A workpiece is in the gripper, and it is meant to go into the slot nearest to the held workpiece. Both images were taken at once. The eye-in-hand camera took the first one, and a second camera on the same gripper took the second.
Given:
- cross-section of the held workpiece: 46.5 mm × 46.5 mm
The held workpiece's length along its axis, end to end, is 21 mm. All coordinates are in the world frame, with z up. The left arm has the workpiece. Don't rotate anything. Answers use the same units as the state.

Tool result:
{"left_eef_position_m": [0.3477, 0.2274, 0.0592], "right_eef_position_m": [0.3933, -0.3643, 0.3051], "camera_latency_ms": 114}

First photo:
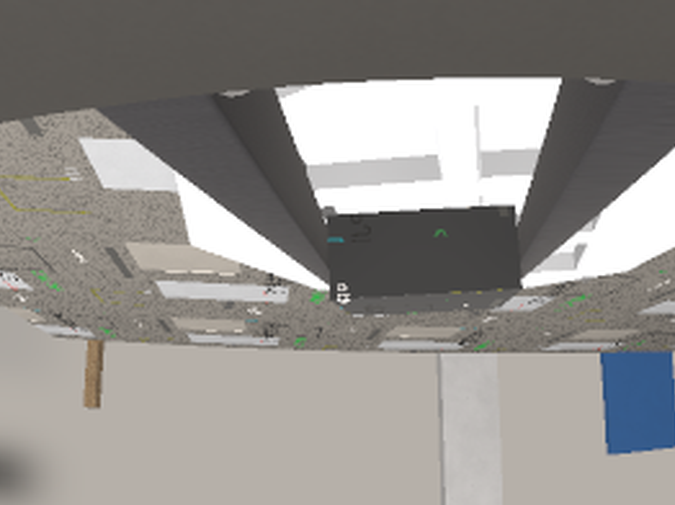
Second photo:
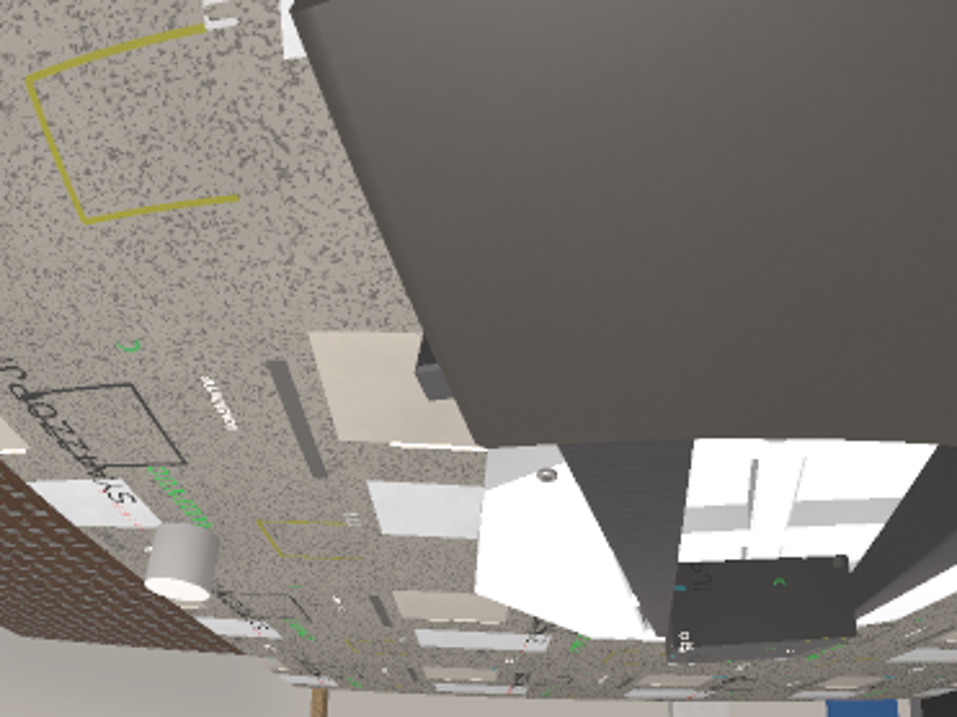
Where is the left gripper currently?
[0.3477, 0.2274, 0.0592]
